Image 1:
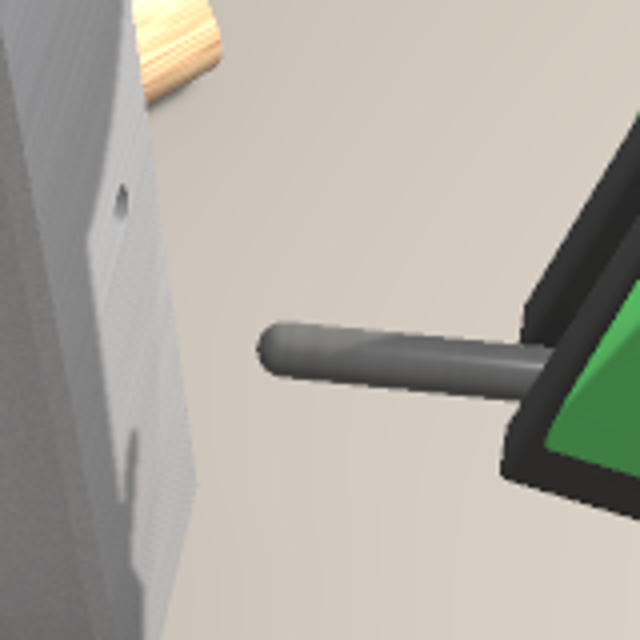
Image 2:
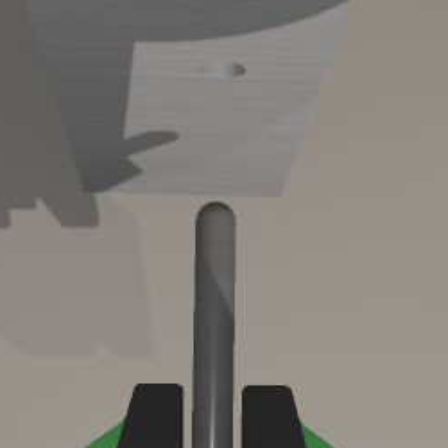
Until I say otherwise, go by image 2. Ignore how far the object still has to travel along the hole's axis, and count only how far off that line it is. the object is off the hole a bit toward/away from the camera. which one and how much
away, 19.2 mm
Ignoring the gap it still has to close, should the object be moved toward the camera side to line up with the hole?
Yes
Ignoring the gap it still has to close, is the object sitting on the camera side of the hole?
No
